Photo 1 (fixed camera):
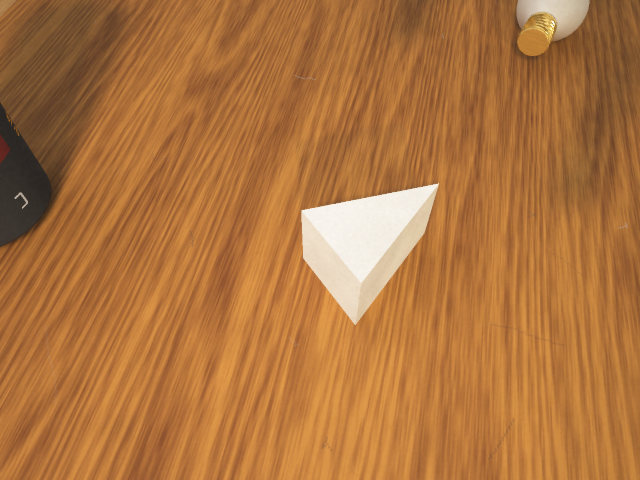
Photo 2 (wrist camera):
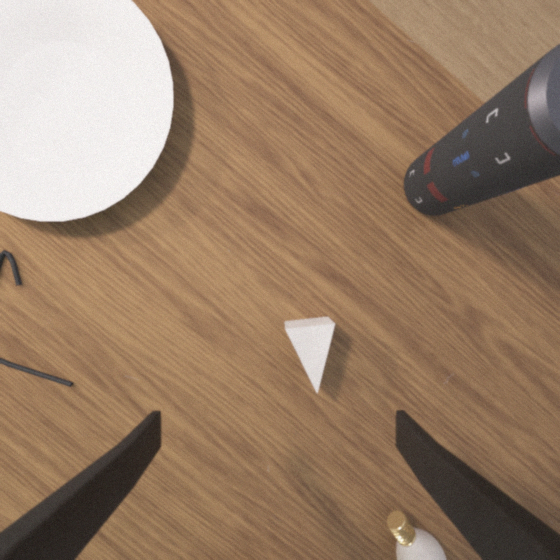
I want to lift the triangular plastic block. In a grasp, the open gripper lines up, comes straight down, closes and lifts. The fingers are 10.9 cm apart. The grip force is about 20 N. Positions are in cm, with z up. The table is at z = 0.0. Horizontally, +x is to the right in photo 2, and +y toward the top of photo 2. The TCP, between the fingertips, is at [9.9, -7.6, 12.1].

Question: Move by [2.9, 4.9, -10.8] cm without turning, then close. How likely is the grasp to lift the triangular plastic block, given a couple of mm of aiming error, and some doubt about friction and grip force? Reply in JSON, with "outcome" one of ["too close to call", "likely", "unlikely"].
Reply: {"outcome": "unlikely"}
